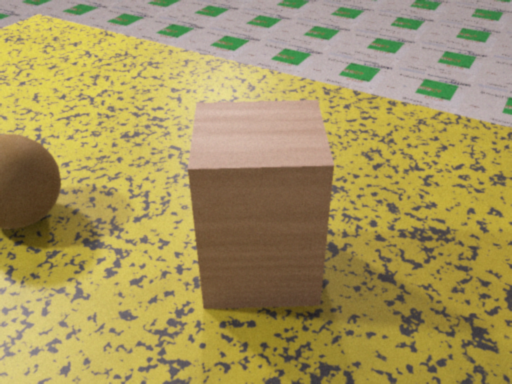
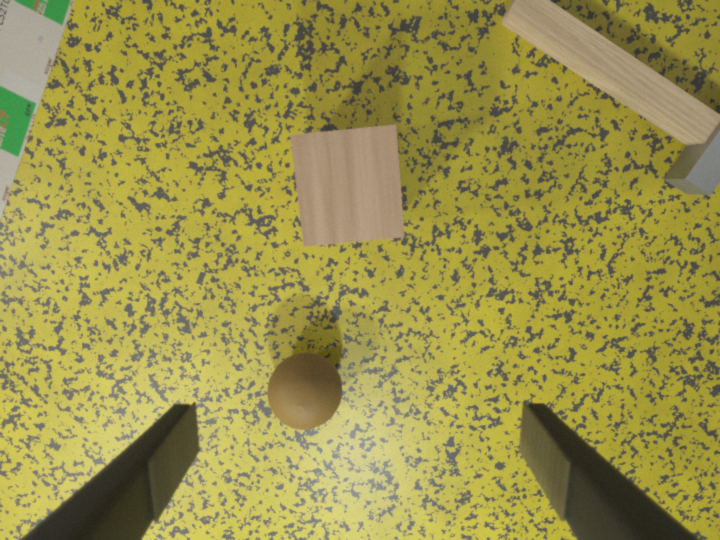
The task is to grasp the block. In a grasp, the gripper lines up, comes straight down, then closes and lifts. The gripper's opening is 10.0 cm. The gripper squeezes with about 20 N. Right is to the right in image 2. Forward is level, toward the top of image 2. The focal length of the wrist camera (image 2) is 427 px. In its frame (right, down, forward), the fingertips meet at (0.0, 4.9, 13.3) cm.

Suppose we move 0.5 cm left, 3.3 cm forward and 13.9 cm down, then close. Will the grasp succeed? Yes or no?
No
